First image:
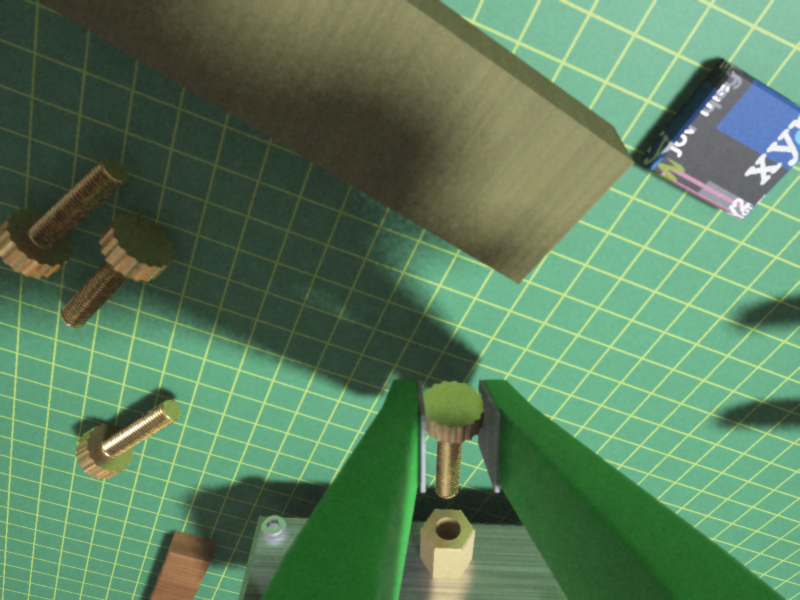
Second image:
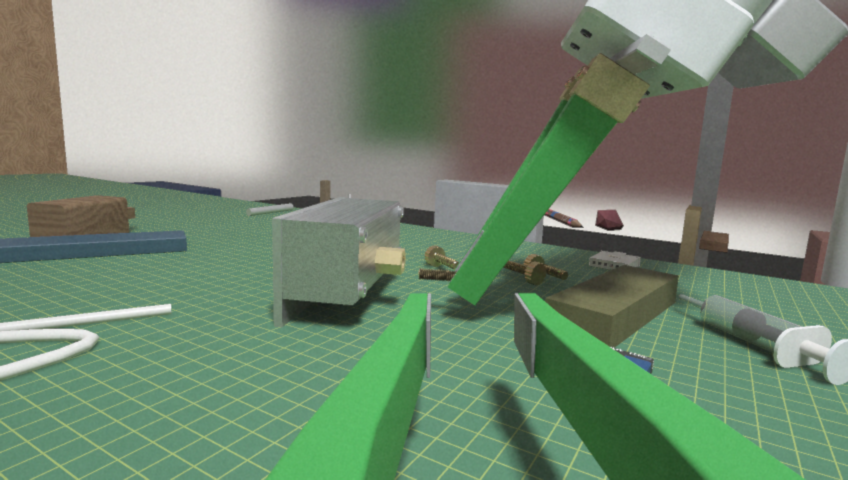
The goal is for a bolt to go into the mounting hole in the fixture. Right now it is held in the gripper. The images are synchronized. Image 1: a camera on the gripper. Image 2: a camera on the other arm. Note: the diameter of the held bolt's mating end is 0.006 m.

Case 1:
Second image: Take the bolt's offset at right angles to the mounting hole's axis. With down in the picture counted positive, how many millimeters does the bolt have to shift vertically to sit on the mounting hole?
-5.4 mm

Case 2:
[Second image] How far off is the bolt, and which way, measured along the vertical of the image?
5.4 mm toward the bottom

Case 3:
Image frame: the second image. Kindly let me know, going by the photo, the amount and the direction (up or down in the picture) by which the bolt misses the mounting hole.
Down, 5.4 mm

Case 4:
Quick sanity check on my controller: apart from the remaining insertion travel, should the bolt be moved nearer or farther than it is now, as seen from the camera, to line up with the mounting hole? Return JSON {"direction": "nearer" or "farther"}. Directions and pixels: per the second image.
{"direction": "nearer"}

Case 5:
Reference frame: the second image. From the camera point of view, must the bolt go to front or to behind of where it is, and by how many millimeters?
To front, 2.1 mm

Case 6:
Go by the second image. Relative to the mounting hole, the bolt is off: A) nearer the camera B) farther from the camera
B
